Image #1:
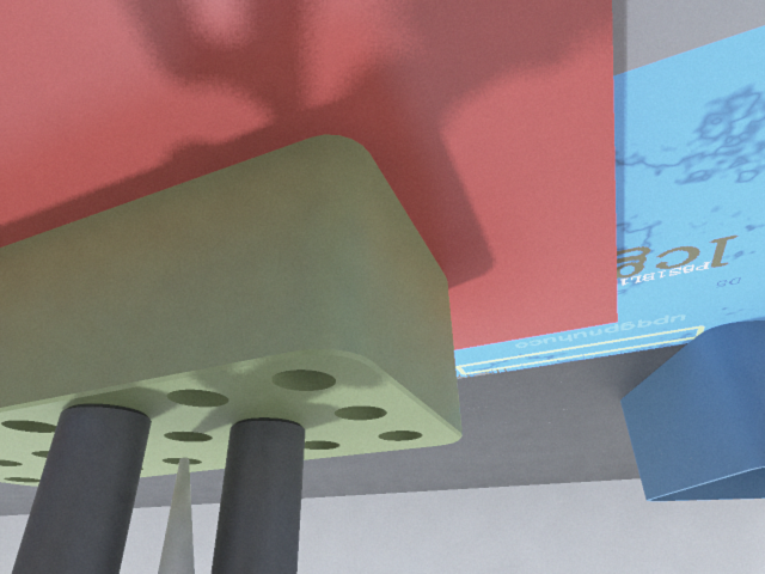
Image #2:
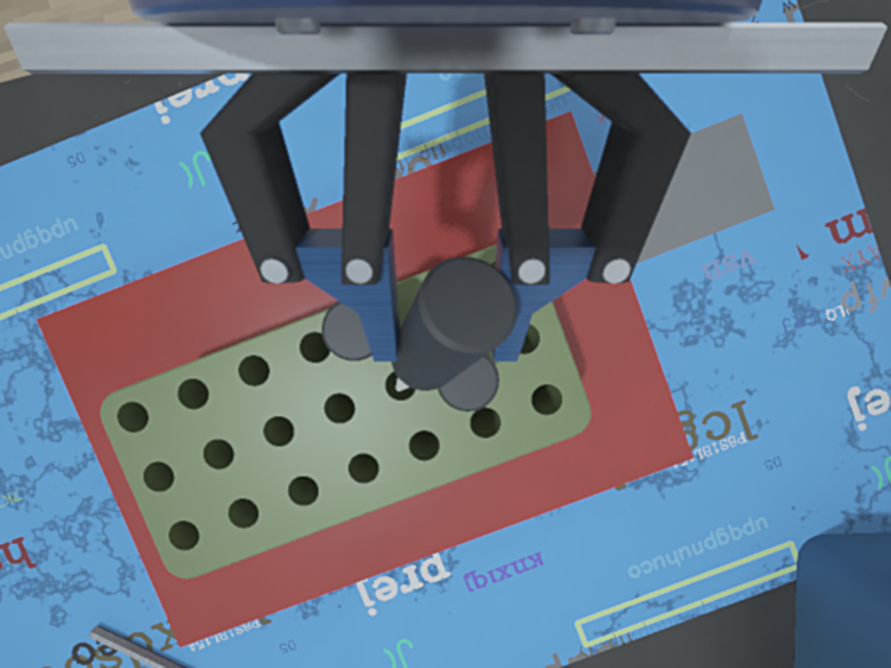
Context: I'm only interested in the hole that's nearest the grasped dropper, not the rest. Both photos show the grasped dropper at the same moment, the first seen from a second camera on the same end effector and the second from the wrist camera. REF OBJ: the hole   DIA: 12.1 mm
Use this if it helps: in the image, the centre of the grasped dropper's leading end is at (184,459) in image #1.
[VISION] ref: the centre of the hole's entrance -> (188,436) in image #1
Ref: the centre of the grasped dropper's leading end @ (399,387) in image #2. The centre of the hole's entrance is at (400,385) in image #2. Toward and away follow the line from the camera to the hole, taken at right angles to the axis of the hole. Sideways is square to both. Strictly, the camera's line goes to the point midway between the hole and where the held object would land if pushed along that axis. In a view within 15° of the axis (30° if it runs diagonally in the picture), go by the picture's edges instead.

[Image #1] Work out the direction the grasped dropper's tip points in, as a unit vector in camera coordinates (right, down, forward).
[-0.24, -0.62, 0.75]
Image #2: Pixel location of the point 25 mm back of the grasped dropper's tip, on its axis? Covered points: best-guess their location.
(409,374)
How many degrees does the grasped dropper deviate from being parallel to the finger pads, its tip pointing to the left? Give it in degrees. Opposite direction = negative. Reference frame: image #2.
13.5
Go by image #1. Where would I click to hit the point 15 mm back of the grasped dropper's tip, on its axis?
(180,516)
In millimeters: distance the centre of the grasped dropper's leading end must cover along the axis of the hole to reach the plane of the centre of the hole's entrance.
5.8 mm
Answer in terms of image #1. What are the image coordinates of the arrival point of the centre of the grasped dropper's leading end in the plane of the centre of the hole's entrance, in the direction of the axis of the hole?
(188,436)
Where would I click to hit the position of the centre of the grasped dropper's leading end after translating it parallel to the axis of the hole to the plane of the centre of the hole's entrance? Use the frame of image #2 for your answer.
(400,384)
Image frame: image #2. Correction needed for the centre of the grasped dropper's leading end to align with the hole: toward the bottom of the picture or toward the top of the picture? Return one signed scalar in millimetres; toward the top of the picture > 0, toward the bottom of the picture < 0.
-0.1
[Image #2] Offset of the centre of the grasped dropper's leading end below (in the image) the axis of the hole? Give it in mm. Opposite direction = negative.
-0.1
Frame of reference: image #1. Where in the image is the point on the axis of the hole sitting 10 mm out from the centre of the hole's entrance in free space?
(181,477)
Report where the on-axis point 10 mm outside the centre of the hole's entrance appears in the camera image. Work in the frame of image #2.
(397,390)
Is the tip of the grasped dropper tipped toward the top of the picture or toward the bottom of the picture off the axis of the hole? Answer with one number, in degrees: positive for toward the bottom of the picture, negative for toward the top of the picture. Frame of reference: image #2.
19.4
